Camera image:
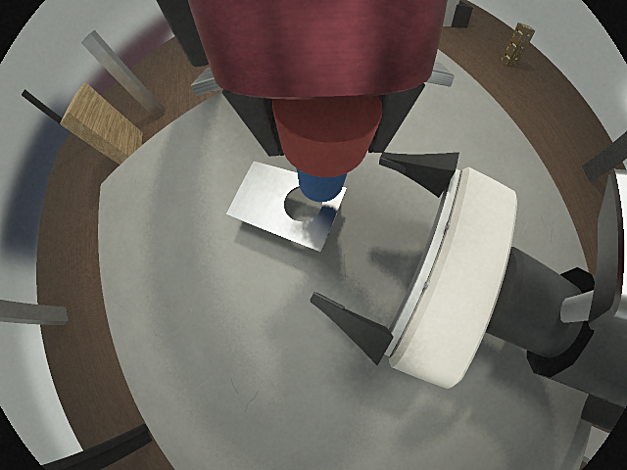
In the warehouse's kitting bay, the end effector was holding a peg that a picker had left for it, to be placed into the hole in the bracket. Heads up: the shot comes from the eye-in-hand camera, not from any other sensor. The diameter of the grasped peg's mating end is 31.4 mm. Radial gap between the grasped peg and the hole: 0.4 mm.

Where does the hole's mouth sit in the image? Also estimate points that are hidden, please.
[302, 202]
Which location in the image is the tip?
[321, 181]
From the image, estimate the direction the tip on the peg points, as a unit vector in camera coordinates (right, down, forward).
[0.00, 0.16, 0.99]
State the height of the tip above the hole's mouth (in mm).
28.1
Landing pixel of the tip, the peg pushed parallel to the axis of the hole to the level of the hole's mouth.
[324, 196]
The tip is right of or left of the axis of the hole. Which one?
Right
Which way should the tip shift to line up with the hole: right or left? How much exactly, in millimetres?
18.5 mm left
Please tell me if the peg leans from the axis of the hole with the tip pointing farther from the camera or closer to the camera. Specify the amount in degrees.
6 degrees farther
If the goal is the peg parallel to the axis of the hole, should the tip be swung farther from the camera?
No
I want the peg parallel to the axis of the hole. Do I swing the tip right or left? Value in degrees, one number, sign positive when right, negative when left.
+6
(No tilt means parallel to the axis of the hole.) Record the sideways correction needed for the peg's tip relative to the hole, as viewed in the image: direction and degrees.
Right, 6°
